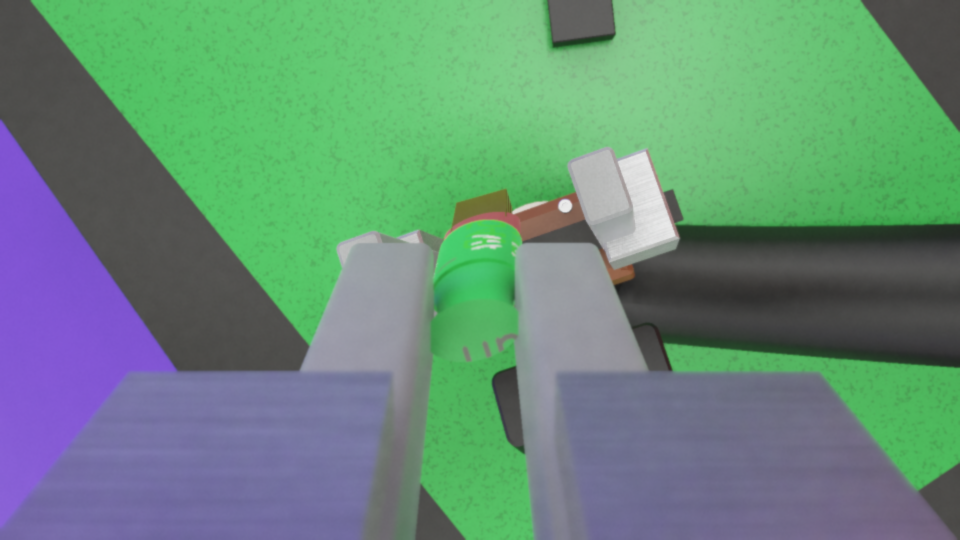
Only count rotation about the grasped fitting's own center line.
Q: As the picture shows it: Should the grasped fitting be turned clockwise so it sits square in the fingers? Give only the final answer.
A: Yes
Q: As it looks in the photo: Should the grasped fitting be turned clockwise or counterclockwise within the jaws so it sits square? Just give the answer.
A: Clockwise
